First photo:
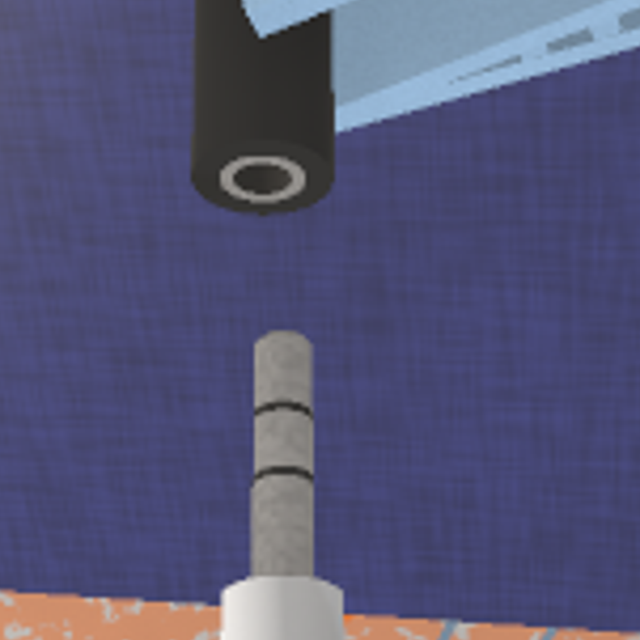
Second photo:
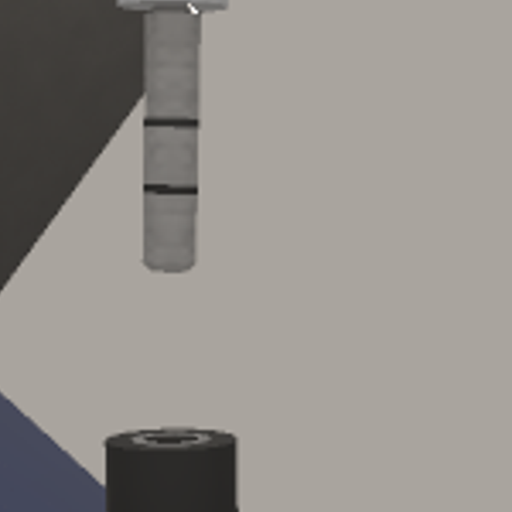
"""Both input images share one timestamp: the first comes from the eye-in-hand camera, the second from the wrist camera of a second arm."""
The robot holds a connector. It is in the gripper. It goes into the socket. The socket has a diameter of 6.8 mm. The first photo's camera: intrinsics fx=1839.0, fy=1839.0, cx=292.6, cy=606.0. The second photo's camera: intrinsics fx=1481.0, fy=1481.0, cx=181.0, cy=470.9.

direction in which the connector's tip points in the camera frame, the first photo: [0.00, -0.94, 0.34]
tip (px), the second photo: [169, 271]
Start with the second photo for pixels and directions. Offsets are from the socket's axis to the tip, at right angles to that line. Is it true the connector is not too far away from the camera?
Yes
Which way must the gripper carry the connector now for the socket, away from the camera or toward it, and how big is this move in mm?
Away from the camera, 2.6 mm.
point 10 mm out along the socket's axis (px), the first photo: [262, 257]
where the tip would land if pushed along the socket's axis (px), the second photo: [172, 442]
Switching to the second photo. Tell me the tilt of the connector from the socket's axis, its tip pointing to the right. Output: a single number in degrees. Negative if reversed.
-2
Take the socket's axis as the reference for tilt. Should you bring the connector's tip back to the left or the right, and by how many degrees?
The right, 2°
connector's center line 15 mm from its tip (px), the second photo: [171, 141]
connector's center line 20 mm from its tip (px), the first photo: [283, 508]
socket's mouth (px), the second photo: [171, 439]
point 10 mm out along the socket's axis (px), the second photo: [169, 357]
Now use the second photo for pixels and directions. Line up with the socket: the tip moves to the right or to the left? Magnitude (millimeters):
0.1 mm left
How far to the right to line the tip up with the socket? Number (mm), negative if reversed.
-0.1
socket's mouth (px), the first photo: [262, 178]
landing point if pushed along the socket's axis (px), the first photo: [284, 174]
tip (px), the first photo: [283, 339]
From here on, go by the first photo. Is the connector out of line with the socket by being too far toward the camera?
Yes
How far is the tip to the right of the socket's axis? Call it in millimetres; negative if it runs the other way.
2.4
